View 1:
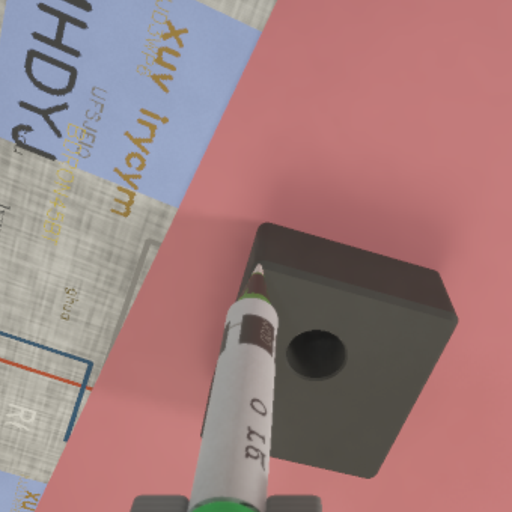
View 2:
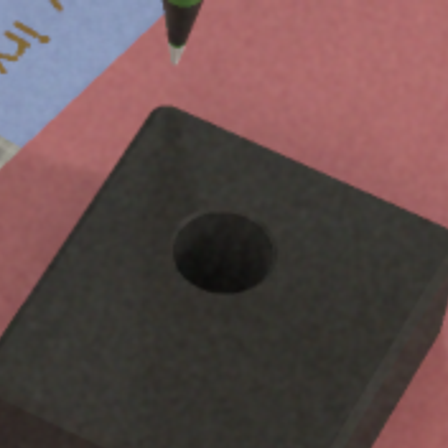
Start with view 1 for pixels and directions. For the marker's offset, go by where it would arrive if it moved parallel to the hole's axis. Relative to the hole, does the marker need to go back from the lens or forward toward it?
Back from the lens, 34.7 mm.
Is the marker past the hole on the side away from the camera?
No
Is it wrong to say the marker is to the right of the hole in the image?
Yes
